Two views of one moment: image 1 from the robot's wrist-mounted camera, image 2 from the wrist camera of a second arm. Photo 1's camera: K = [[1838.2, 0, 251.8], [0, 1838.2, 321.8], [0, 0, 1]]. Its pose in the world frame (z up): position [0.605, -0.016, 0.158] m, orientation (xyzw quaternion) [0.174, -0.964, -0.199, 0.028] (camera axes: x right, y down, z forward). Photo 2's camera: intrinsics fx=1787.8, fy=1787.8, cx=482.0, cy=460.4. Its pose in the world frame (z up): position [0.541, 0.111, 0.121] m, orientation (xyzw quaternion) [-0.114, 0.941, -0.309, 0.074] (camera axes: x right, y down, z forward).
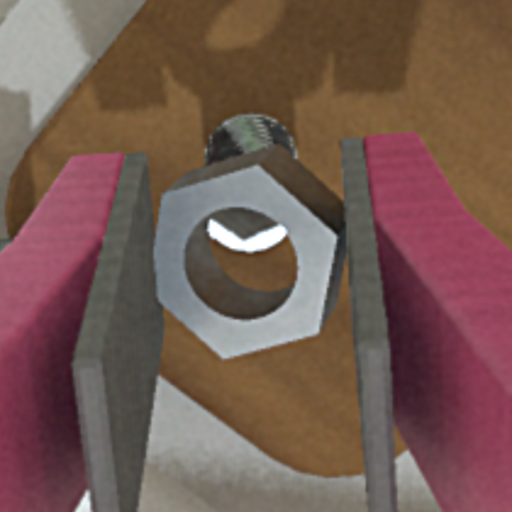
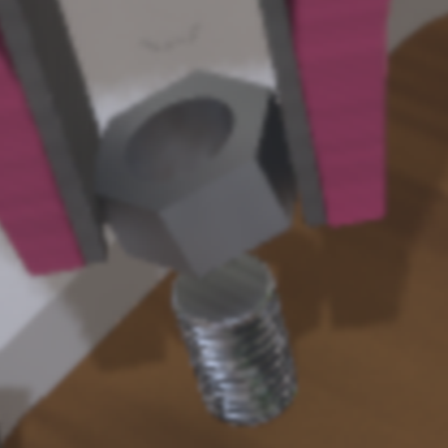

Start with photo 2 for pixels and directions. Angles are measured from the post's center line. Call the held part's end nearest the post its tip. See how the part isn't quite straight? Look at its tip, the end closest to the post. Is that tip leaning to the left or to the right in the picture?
Right
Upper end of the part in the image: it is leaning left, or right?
left
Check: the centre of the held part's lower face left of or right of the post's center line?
right
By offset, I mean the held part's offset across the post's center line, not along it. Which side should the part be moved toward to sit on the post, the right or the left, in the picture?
left
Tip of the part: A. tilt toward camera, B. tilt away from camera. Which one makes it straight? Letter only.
B
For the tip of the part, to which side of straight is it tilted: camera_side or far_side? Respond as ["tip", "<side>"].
["tip", "camera_side"]
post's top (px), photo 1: (249, 206)
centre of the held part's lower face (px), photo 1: (263, 237)
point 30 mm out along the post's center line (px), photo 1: (240, 365)
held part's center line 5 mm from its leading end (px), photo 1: (246, 256)
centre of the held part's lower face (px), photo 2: (218, 207)
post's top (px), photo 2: (222, 286)
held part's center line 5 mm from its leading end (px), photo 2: (189, 157)
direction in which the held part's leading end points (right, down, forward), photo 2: [0.30, 0.61, 0.74]
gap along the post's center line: 7.8 mm
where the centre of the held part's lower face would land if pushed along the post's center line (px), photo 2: (237, 281)
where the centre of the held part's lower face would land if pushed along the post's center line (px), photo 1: (264, 202)
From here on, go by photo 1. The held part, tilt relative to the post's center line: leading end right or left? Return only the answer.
right
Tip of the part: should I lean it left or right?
Left.
